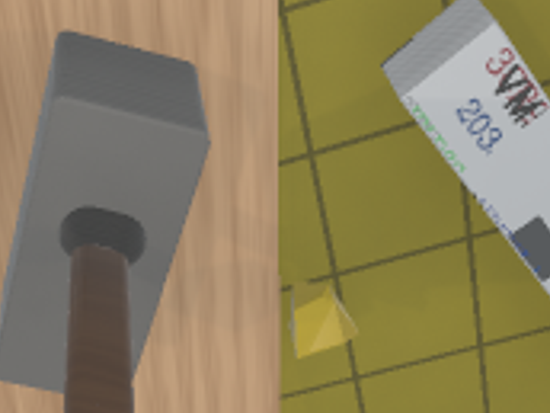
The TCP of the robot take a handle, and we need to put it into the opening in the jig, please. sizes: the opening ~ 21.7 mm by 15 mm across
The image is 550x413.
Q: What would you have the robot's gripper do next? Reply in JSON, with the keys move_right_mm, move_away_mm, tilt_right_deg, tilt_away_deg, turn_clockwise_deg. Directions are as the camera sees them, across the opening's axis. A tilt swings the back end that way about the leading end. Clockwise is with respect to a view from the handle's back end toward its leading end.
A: {"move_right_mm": 0.6, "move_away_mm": -1.1, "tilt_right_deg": 0, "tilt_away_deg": 0, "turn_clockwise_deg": 0}

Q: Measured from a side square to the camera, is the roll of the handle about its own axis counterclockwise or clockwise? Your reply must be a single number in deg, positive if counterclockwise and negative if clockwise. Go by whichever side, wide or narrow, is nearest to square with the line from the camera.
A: -14
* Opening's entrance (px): (102, 238)
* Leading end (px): (100, 254)
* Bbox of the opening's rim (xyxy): [58, 206, 146, 268]
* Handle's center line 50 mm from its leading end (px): (99, 375)
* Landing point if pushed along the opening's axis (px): (99, 242)
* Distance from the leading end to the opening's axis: 1.3 mm
